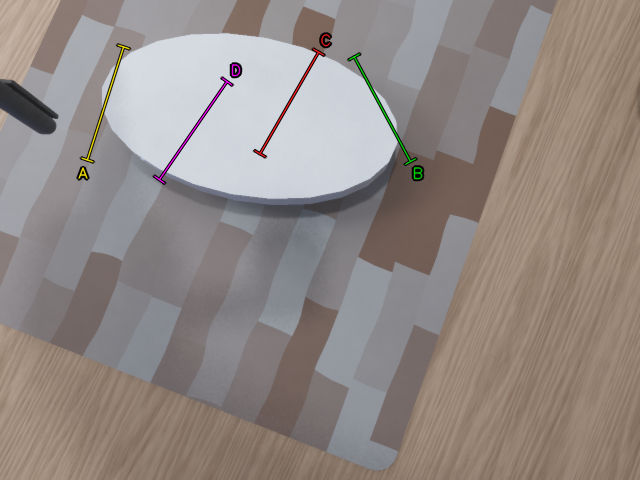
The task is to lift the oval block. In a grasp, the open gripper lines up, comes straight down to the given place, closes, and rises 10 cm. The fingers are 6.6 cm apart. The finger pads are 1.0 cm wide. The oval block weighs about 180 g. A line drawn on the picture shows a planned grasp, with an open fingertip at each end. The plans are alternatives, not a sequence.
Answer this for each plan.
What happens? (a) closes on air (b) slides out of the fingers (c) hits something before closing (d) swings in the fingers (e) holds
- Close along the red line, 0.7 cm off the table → c
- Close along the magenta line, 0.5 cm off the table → c
